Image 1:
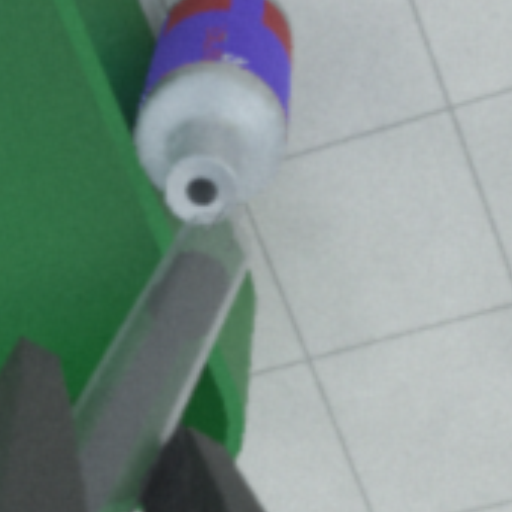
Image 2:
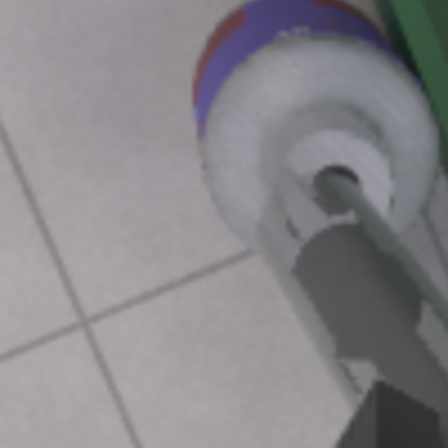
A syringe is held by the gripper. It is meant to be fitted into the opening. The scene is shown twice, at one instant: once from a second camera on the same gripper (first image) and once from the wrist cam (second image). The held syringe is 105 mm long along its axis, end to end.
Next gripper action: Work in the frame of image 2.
Tilt the syringe's back end 7 degrees left and 5 degrees up in the image, pivoting on its tip. Move the syringe 4.3 mm right and 1.0 mm down in the image. Then slide it straight in.
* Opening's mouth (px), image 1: (201, 191)
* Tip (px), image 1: (233, 211)
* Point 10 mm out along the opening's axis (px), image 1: (195, 226)
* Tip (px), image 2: (285, 184)
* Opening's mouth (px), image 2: (336, 189)
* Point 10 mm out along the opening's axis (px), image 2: (345, 213)
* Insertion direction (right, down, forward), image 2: [-0.09, -0.08, 0.99]
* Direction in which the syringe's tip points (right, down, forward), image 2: [-0.21, -0.18, 0.96]
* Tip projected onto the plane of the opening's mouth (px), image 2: (283, 177)
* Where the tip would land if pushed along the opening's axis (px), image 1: (234, 201)
